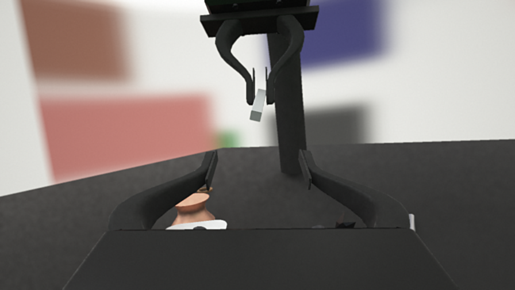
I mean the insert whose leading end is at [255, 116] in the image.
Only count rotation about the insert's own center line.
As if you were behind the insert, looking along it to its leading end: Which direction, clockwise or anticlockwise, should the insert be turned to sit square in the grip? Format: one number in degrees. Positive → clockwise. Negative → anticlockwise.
15
